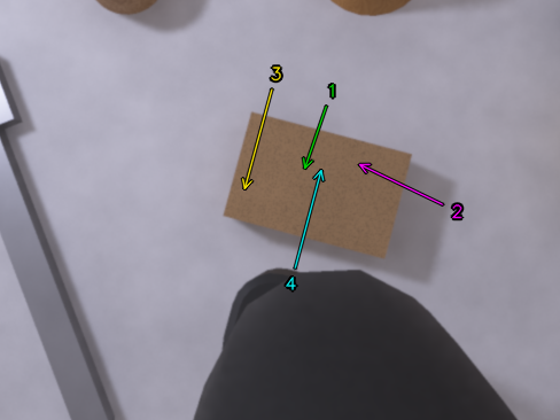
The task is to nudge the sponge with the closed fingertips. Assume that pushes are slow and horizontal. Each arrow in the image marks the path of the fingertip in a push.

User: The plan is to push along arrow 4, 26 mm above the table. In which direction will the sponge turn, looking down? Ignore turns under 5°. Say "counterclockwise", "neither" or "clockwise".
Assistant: neither
